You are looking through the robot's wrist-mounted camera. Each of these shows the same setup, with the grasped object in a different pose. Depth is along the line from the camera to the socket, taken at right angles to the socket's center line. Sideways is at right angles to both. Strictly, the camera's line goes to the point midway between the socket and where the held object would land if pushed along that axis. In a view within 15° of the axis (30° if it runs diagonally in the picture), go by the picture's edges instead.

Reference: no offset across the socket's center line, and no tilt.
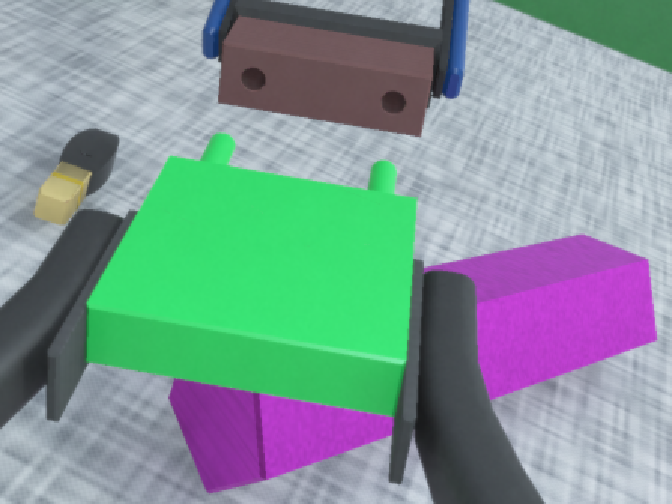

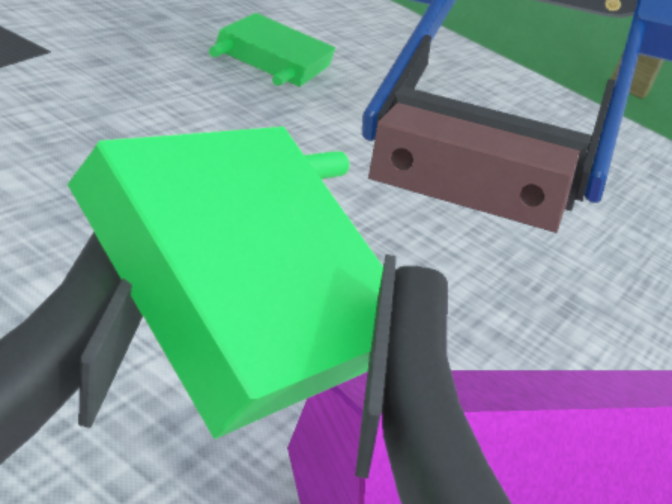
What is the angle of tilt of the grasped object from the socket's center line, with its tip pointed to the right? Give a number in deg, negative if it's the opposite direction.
17.2
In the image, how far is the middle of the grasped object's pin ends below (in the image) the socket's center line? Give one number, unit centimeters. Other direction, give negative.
-0.6
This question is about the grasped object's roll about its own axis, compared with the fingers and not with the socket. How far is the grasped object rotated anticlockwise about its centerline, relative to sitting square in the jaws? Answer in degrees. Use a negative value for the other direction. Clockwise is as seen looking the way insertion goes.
-35.6

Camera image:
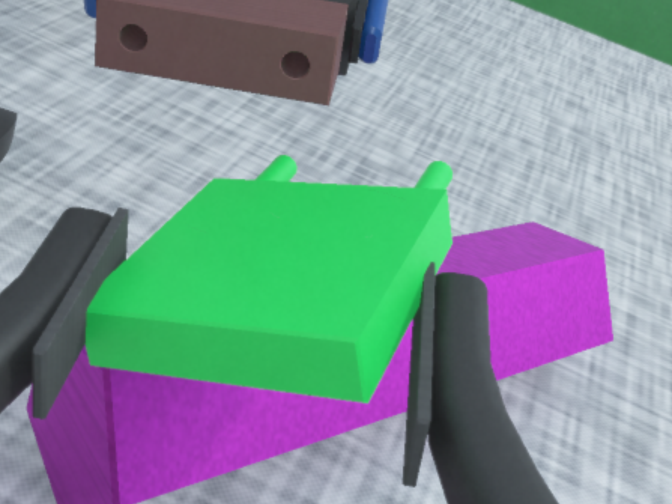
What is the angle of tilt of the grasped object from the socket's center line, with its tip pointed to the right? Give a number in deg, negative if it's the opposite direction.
14.5
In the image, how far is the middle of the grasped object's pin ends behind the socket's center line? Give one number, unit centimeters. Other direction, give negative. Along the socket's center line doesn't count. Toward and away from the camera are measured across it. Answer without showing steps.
0.9
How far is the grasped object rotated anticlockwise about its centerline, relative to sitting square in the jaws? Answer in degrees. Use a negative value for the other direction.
16.0

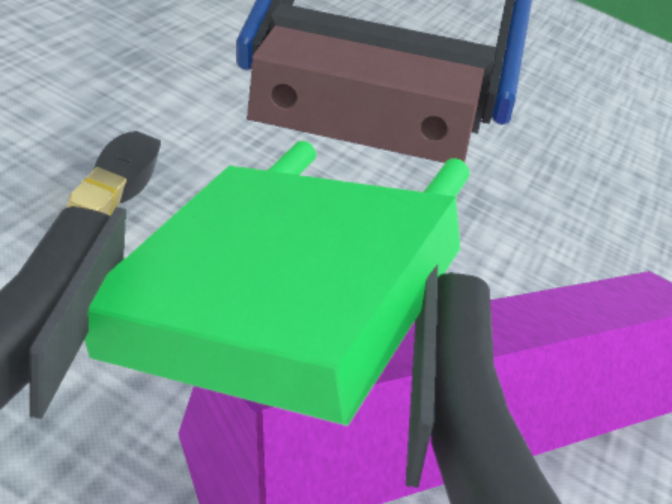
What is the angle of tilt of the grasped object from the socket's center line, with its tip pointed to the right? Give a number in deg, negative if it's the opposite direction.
12.8
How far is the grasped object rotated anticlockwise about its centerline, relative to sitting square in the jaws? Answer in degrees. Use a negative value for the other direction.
15.7

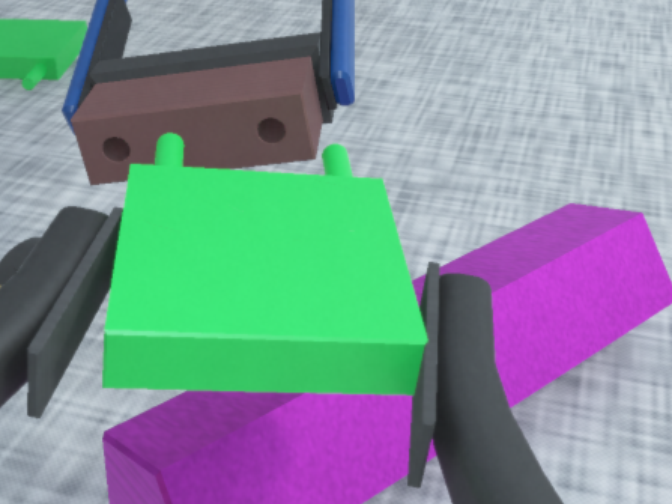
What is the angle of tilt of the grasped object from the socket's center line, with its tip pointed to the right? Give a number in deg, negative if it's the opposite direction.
-10.0
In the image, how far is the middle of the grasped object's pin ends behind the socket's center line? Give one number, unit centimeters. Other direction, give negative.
-0.4
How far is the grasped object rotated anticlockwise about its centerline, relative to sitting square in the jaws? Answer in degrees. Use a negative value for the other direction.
-0.1

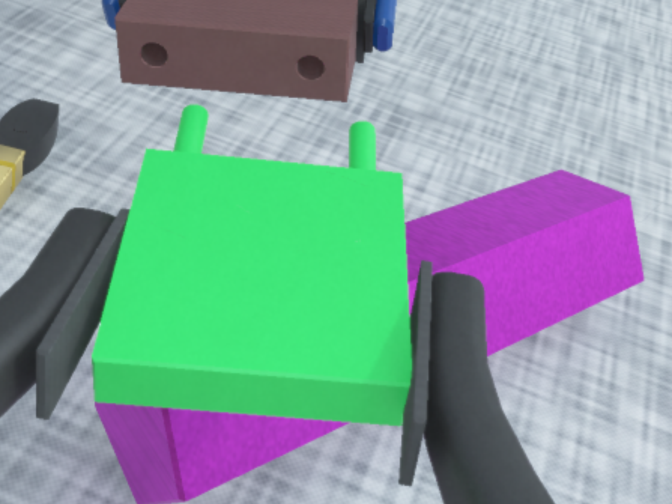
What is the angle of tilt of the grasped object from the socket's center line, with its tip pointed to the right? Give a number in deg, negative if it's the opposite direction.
-7.2
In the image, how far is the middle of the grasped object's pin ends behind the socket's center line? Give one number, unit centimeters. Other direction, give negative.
0.1
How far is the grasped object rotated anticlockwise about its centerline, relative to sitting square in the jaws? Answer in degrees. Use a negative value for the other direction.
-0.4

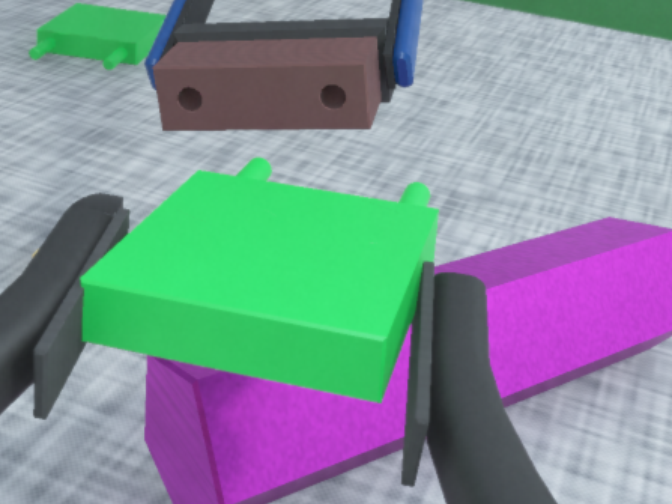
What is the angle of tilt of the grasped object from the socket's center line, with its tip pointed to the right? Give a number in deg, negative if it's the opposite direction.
6.3
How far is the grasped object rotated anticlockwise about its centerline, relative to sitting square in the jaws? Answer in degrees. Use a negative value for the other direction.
4.9

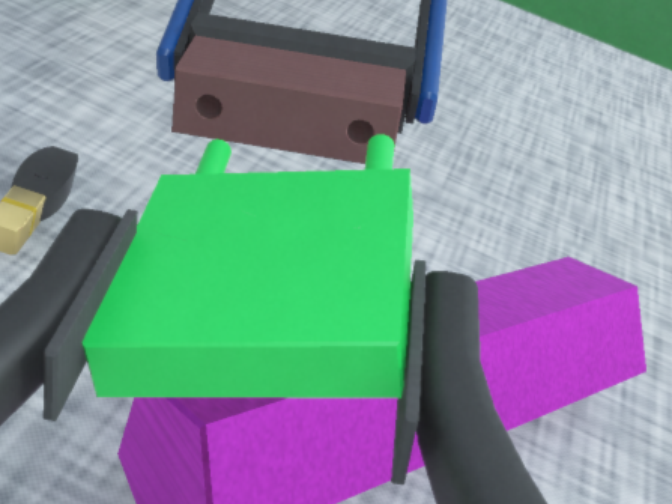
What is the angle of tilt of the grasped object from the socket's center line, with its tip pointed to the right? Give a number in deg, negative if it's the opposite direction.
-1.1
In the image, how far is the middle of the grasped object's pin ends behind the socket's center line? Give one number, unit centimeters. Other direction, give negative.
-0.2
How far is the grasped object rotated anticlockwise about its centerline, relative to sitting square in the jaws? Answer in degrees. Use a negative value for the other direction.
12.4
